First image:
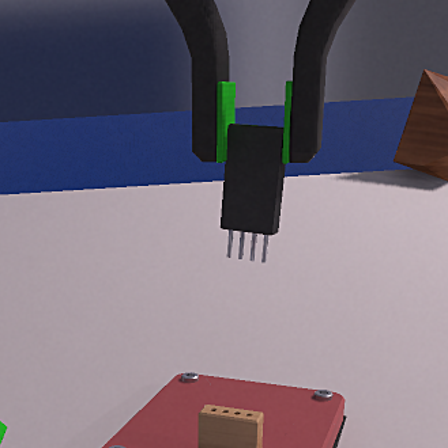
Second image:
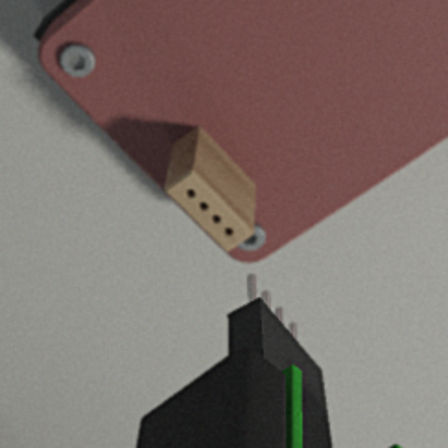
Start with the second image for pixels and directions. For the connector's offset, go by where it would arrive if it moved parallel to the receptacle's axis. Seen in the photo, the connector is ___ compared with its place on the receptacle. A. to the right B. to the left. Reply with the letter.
A

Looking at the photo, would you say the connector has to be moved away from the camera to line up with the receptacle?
Yes

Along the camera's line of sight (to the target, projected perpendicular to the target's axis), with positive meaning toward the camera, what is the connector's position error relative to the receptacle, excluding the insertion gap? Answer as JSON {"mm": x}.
{"mm": 8.6}

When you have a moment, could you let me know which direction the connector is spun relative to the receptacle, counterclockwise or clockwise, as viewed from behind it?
Clockwise

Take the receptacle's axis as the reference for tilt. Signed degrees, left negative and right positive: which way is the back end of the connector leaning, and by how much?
+3°

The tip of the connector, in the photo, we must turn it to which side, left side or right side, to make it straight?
right

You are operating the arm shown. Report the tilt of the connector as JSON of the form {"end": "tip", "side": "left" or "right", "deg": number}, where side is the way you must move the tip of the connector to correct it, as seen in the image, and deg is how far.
{"end": "tip", "side": "right", "deg": 3}

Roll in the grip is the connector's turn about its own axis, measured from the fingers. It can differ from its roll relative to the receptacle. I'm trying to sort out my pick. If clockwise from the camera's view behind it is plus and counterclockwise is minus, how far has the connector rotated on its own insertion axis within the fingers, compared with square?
12°
